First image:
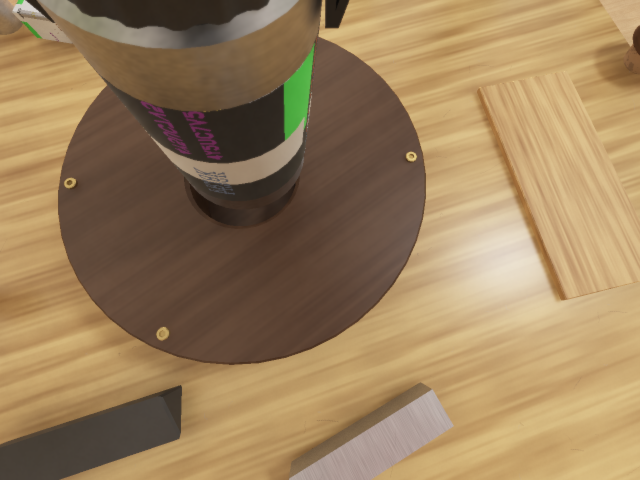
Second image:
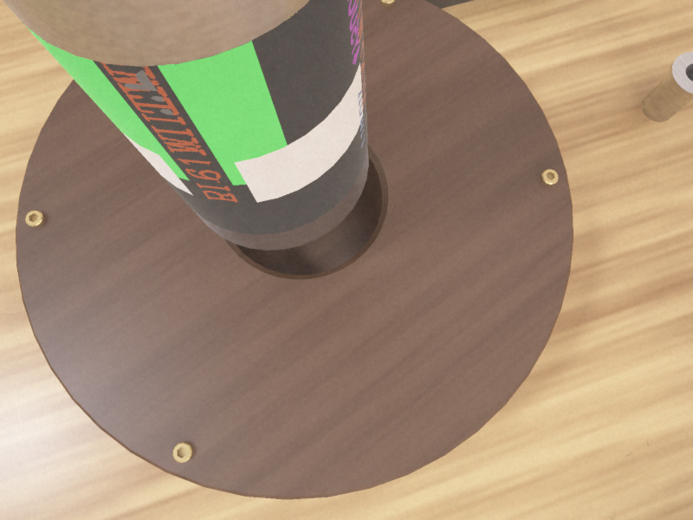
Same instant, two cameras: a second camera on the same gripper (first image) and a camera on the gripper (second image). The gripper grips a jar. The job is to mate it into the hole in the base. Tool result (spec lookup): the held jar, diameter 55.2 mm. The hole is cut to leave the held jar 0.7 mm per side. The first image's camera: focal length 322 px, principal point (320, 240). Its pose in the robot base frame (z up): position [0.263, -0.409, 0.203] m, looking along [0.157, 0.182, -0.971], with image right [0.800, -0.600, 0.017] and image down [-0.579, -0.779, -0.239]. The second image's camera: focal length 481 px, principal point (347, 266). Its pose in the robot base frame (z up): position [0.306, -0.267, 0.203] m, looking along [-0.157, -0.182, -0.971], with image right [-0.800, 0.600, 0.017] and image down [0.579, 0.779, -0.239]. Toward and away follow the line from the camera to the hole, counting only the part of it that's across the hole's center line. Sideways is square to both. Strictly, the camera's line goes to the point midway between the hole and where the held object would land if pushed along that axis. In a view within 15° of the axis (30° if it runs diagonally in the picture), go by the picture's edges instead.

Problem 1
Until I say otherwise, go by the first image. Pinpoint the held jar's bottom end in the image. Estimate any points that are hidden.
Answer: (244, 152)
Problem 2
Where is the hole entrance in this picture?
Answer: (242, 173)
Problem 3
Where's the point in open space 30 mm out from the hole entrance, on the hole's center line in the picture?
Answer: (227, 142)
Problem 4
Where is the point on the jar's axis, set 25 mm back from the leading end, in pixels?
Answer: (235, 123)
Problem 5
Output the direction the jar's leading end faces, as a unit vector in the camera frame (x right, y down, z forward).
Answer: [-0.10, 0.18, 0.98]
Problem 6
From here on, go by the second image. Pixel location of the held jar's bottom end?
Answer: (277, 166)
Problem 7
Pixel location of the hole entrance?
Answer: (301, 194)
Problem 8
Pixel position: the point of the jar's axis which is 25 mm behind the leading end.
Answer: (257, 117)
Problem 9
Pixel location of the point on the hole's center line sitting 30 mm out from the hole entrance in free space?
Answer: (293, 154)
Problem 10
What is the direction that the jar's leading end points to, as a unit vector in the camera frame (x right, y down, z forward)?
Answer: [0.06, 0.29, 0.95]
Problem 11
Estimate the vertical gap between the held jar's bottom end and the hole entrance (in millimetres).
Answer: 21.7
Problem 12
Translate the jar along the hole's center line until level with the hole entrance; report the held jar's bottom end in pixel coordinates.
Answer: (285, 193)
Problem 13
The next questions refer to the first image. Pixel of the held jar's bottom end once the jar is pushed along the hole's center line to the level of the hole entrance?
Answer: (252, 173)
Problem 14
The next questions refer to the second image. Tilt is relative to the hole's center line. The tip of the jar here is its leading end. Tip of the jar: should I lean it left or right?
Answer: Left.
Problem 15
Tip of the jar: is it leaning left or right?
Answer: Right.
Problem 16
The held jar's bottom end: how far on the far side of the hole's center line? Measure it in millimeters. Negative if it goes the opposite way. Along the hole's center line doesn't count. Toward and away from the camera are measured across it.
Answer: 1.4
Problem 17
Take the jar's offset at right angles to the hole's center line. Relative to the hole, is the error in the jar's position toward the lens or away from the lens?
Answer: Away from the lens
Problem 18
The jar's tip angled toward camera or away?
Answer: toward
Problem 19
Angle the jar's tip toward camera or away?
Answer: away
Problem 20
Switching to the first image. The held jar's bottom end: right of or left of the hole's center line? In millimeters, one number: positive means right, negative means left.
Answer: 4.9
